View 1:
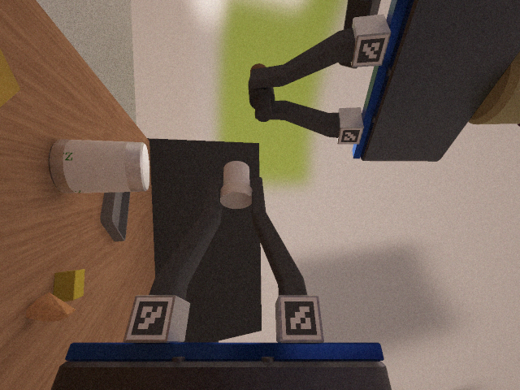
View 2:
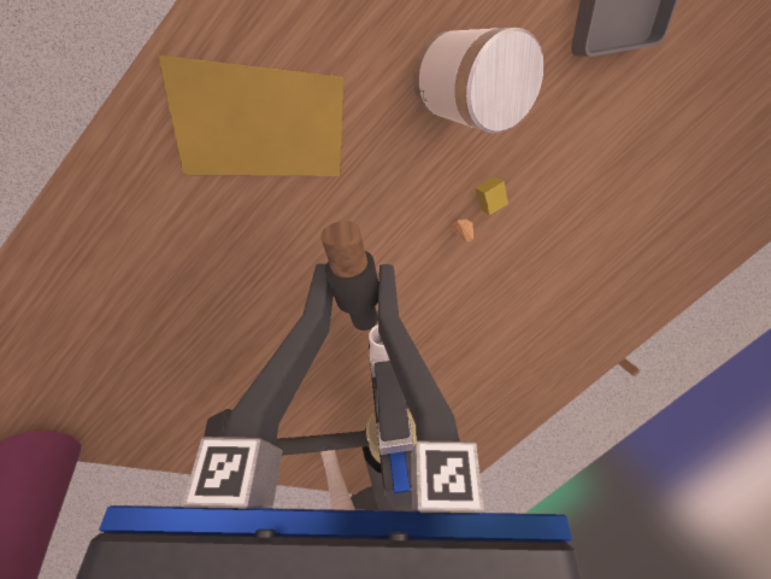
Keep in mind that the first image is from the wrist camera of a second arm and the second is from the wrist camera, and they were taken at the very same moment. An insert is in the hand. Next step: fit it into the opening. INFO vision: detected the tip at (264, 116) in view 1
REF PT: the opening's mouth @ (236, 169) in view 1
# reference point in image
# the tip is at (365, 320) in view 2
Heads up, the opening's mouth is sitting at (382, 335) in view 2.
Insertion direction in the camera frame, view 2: [0.05, 0.69, 0.72]
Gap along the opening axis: 41 mm
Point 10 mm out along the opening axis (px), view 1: (236, 157)
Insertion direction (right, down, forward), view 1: [0.06, 0.84, -0.54]
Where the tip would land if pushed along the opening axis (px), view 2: (372, 367)
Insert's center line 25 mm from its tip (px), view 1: (261, 92)
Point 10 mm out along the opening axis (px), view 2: (382, 324)
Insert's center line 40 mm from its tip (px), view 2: (345, 253)
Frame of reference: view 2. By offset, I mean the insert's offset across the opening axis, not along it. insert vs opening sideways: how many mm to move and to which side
8 mm, right
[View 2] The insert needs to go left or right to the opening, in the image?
Right
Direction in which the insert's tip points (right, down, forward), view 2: [0.14, 0.70, 0.70]
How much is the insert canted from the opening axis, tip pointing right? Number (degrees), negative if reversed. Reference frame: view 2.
5
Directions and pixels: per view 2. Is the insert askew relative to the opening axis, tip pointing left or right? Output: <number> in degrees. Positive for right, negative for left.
5
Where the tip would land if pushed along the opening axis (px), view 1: (268, 159)
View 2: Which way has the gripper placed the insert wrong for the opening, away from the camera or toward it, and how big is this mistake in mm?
Toward the camera, 21 mm.
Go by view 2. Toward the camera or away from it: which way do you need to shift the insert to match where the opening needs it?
Away
